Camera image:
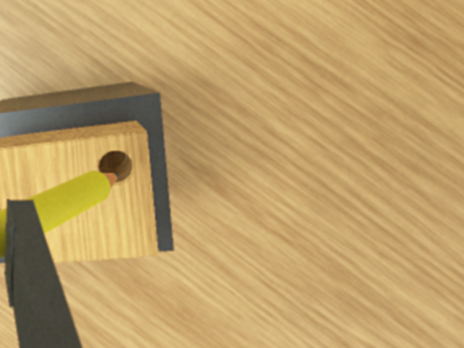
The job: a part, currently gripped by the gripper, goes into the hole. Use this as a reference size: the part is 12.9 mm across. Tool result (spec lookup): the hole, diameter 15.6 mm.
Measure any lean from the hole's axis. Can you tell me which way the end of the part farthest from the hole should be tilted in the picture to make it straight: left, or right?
Right

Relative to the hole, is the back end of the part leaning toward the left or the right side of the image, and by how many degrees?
Toward the left side, 27.1 degrees

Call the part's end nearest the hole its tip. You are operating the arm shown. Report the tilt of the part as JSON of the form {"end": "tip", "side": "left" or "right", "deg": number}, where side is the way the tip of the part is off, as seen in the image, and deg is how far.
{"end": "tip", "side": "right", "deg": 27.1}

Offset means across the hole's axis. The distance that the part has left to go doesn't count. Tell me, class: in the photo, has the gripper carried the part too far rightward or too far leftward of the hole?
It has carried it too far leftward.

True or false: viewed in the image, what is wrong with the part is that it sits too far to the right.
False

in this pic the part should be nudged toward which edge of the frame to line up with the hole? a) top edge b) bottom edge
b

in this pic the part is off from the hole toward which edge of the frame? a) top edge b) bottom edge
a

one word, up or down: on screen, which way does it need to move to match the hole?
down
